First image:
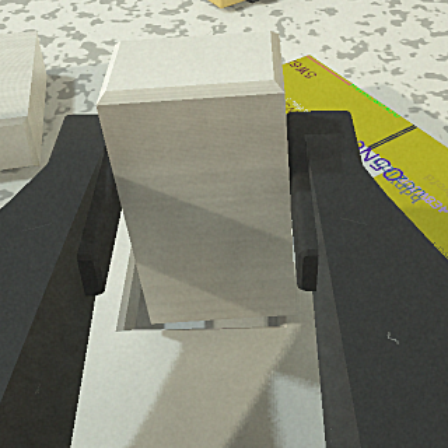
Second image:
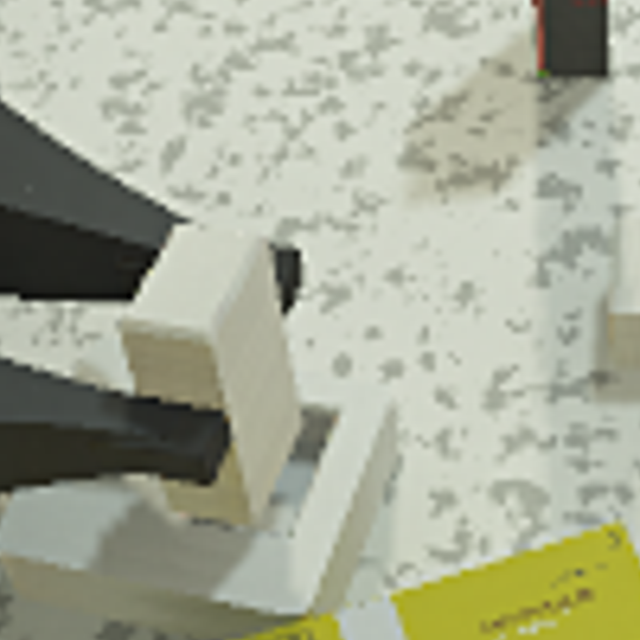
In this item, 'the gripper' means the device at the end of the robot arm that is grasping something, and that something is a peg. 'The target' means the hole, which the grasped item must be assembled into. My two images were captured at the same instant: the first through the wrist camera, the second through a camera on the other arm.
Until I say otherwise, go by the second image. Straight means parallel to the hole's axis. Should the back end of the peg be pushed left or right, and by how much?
Left, 2°
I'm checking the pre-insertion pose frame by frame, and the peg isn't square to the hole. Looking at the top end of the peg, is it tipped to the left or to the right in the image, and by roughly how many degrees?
To the right, about 2°
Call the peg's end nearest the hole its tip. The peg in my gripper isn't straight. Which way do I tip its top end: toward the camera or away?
Toward the camera.
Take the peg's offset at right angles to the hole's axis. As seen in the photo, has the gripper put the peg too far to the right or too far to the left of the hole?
It has put it too far to the left.
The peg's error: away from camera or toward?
Toward the camera.
